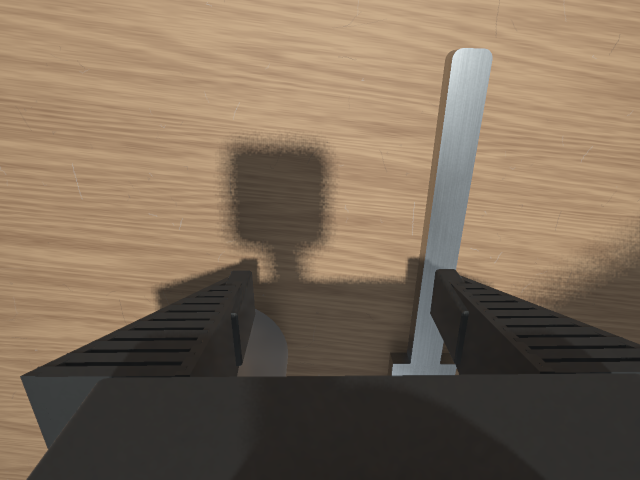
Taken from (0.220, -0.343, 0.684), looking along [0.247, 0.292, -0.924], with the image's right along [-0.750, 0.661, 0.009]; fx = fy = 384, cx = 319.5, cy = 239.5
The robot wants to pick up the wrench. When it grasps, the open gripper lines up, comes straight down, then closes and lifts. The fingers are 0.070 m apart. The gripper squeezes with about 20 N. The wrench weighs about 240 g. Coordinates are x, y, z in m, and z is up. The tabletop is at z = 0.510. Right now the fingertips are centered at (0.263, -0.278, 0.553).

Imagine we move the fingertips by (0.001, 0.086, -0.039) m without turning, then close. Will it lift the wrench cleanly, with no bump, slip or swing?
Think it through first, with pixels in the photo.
Open fingertips: (373, 358) and (500, 357)
Their height above the table: 0.004 m
Way in: clear.
The fingers overlap it by 0.006 m from their tips.
Width at the pads: 0.034 m
Once gripped, the pads press on it head-on.
Weight: about 240 g
Center of mass: (434, 278), 0.051 m horizontally from the middle of where it's gripped
The pads can hold that.
Answer: Yes

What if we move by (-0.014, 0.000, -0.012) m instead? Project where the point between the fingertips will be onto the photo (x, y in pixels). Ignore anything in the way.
(367, 258)
